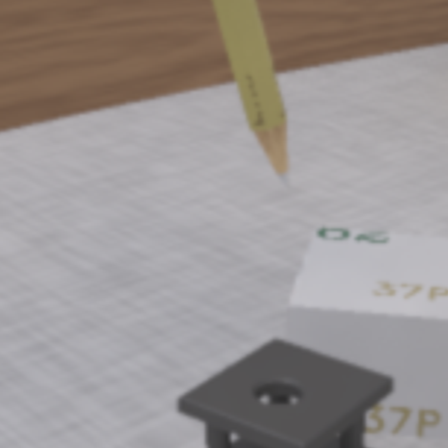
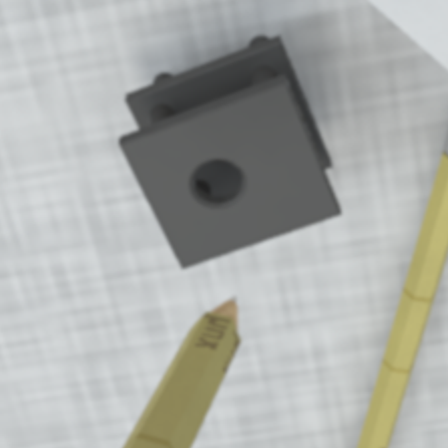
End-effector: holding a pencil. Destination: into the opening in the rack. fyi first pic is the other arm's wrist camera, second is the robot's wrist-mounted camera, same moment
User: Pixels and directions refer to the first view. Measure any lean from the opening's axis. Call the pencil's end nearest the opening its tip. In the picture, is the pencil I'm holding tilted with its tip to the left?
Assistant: No
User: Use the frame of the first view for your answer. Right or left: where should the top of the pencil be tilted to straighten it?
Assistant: right
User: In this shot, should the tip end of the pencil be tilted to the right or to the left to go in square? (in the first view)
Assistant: It should be tilted to the left.
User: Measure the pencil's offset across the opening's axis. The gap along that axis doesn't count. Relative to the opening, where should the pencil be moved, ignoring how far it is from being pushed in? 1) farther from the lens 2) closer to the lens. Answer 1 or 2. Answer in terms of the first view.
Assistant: 2
